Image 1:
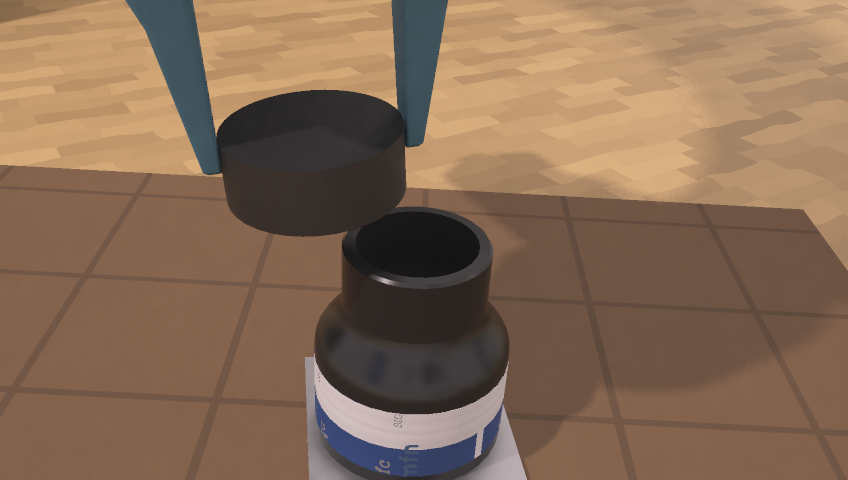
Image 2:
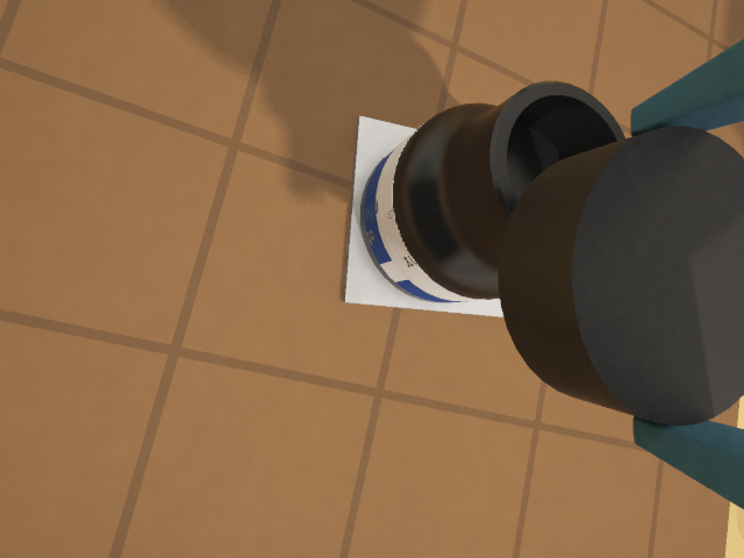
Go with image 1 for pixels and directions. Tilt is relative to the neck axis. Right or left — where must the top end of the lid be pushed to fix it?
It must be pushed to the right.
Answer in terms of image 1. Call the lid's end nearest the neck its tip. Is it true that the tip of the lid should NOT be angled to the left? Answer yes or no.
no
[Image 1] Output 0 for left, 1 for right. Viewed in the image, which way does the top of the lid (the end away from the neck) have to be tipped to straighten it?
1
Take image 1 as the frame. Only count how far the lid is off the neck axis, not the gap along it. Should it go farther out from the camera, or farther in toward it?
Farther in toward the camera, 2.0 mm.
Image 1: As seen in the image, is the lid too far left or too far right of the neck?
Too far left
